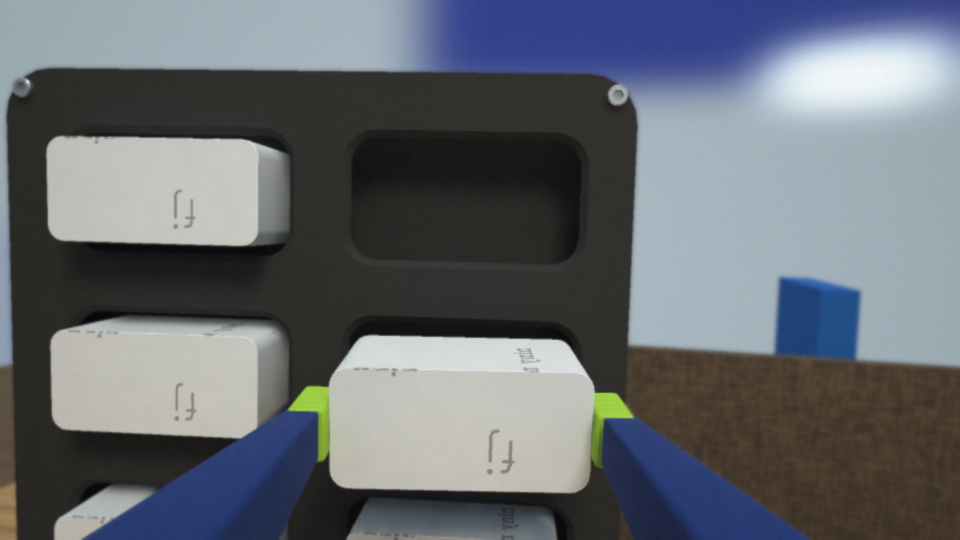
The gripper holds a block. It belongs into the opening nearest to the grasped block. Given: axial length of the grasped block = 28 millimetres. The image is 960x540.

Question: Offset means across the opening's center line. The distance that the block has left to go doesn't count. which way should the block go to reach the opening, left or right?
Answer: left
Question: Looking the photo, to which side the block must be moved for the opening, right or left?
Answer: Left
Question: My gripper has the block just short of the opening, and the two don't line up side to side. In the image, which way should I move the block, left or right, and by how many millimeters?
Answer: Left, 1.6 mm
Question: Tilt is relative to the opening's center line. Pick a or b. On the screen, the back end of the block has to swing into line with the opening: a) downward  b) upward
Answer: b
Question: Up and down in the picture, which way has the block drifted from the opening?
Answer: Up
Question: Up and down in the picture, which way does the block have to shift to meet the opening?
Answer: Down
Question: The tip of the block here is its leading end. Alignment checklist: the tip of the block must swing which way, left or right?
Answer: right
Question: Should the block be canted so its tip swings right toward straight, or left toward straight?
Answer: Right
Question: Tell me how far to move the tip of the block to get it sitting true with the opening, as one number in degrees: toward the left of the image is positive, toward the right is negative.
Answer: -4°
